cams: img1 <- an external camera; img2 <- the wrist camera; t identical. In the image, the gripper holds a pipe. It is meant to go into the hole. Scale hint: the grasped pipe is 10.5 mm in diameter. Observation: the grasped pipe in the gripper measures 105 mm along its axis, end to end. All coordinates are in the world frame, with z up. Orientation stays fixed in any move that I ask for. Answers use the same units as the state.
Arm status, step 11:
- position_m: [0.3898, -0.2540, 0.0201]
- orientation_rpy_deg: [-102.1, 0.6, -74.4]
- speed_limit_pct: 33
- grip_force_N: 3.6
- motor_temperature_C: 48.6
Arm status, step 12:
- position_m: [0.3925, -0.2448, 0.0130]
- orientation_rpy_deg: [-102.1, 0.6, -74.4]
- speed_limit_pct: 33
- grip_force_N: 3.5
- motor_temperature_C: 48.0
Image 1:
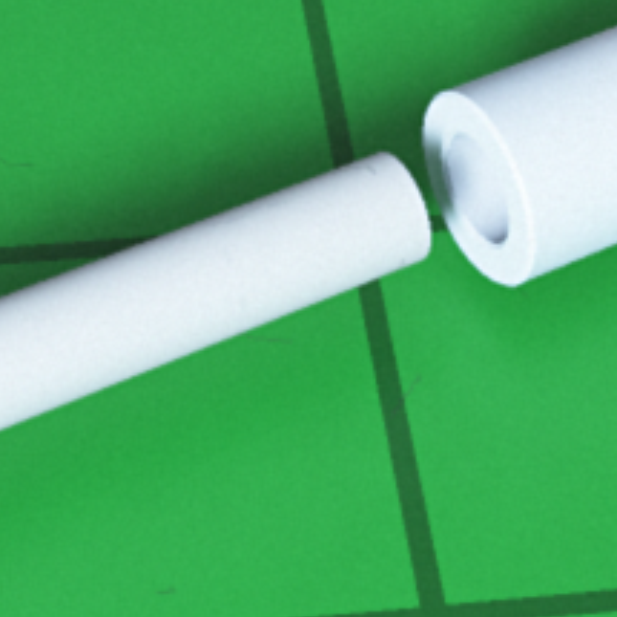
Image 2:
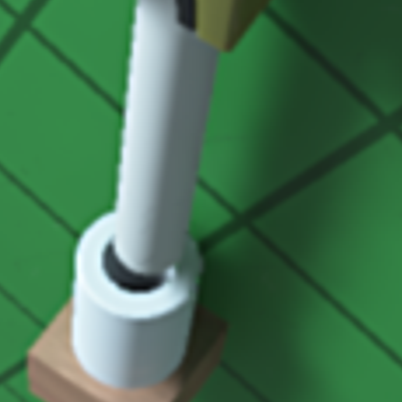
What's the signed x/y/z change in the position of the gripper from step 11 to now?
[0.0027, 0.0092, -0.0071]
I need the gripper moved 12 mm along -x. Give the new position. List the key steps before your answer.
Now at [0.3925, -0.2448, 0.0130]
Move by [-0.0120, 0.0000, 0.0000]
x: 0.3925 - 0.0120 = 0.3805
y: -0.2448 + 0.0000 = -0.2448
z: 0.0130 + 0.0000 = 0.0130
Answer: [0.3805, -0.2448, 0.0130]
